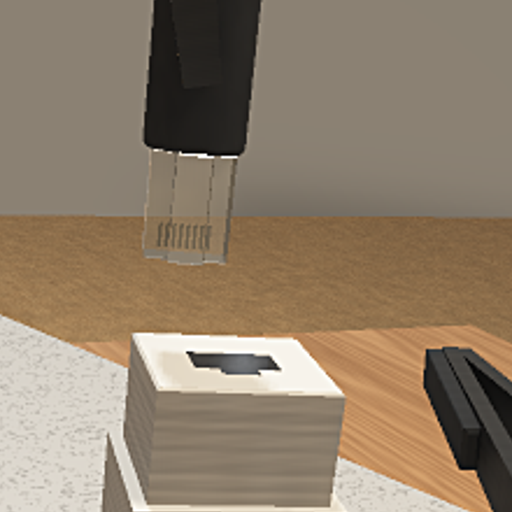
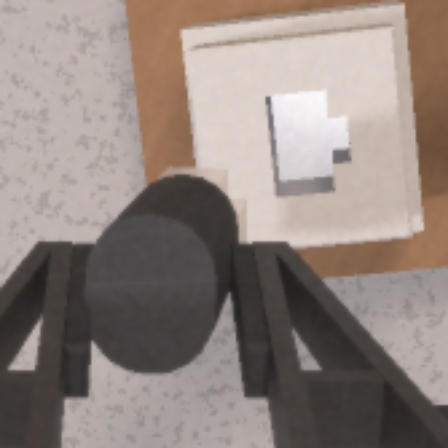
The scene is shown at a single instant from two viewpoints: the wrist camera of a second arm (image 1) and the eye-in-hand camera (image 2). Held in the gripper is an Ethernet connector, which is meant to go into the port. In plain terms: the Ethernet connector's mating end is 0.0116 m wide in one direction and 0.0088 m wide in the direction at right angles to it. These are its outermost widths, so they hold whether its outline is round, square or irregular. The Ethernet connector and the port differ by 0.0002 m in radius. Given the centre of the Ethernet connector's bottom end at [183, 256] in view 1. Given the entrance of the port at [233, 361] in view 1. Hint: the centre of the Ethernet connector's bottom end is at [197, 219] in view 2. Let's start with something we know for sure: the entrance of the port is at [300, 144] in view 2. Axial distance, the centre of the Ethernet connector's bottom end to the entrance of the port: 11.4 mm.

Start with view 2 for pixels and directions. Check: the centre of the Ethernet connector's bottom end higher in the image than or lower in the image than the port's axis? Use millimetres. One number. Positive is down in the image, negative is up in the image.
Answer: +7.3
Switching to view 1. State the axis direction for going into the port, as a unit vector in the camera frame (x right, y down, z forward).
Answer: [-0.10, 0.95, 0.31]
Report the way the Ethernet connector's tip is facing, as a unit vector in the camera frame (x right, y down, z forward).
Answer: [-0.09, 0.95, 0.29]
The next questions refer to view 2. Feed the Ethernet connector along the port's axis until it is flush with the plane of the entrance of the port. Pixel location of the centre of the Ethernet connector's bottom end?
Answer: [205, 204]
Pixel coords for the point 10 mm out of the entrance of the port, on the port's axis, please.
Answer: [298, 154]
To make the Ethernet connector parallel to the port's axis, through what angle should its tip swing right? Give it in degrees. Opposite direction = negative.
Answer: -1
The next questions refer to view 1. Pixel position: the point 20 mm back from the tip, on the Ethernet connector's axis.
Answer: [197, 112]
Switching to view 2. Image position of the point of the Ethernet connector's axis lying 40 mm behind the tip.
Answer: [152, 291]
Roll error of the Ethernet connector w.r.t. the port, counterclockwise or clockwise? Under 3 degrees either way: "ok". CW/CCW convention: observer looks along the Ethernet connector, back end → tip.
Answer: Clockwise
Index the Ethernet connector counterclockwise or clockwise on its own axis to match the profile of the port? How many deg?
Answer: Counterclockwise, 8 degrees
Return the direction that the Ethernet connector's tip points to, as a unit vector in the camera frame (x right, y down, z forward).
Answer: [0.14, -0.19, 0.97]
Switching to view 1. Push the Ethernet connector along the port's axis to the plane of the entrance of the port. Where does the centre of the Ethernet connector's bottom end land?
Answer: [176, 333]
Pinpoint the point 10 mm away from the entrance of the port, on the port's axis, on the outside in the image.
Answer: [241, 289]
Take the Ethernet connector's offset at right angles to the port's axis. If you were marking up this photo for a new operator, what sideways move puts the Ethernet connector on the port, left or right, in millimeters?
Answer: Right, 8.4 mm
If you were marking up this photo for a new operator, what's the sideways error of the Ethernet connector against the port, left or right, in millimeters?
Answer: Left, 8.4 mm
